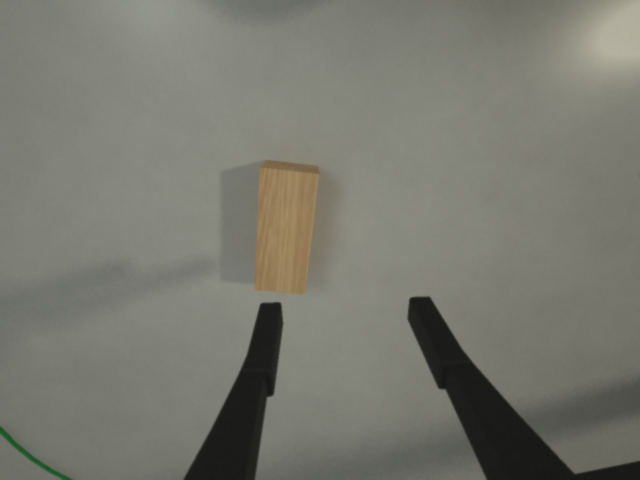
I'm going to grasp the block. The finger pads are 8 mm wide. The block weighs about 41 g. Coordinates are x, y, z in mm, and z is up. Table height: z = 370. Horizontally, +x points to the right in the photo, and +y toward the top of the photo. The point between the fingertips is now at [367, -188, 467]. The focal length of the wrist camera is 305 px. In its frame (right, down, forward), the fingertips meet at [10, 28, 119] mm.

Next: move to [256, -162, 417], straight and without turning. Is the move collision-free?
Yes

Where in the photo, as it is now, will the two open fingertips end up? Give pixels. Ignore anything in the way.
[66, 212] and [164, 209]

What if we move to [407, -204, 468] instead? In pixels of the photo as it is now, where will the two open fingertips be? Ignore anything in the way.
[382, 345] and [501, 340]

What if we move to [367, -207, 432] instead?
[290, 300] and [384, 297]

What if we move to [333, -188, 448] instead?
[210, 287] and [320, 283]

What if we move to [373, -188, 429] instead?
[300, 265] and [397, 262]
